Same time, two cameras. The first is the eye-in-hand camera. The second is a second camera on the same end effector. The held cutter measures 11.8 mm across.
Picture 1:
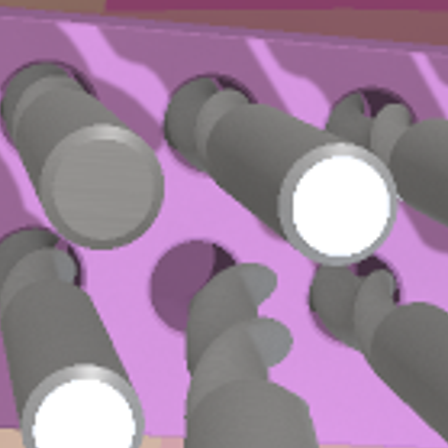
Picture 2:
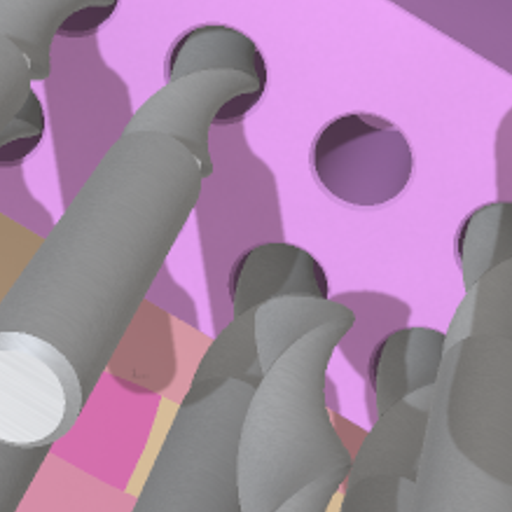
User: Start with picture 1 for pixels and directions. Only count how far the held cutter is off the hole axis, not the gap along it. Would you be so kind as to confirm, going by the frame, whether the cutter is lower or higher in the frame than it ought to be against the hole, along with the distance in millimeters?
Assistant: Higher, 5.3 mm
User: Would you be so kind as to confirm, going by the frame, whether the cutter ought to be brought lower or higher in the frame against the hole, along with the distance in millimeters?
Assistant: Lower, 5.3 mm
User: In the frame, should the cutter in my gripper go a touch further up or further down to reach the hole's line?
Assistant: down
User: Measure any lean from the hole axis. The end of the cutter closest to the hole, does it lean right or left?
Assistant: It leans right.
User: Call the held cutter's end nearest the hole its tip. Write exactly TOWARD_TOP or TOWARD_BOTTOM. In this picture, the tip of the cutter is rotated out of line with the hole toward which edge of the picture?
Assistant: TOWARD_TOP
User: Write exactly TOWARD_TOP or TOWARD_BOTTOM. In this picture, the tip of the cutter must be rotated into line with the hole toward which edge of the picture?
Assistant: TOWARD_BOTTOM
